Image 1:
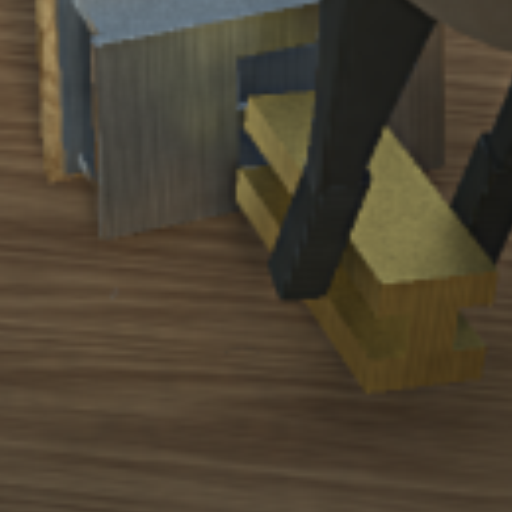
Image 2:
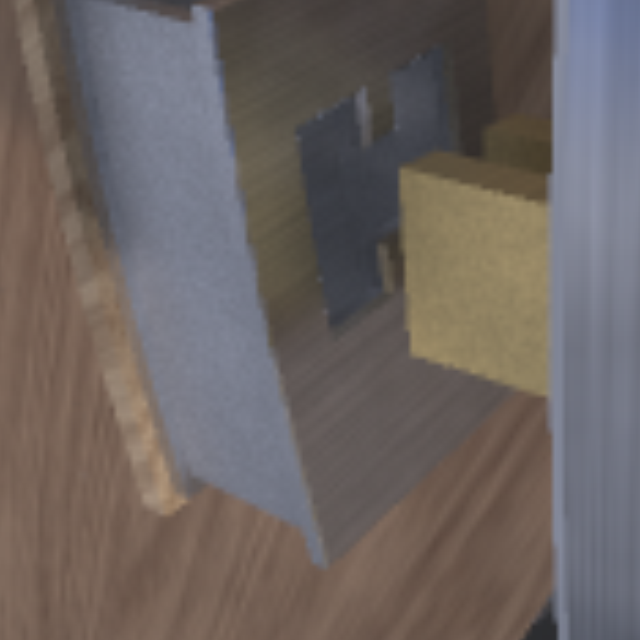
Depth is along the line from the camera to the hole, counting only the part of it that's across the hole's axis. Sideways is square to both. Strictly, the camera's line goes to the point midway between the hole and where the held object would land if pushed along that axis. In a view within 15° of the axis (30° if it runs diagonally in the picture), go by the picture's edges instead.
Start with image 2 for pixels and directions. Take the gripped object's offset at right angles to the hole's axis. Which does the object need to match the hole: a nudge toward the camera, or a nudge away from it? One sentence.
It needs a nudge toward the camera.

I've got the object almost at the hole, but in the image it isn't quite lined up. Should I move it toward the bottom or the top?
top

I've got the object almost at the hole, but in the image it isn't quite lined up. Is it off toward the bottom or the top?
bottom

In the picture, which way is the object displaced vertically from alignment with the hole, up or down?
Down

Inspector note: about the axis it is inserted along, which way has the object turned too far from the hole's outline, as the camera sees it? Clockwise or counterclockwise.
clockwise

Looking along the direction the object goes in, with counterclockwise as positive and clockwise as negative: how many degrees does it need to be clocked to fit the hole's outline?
7.8°
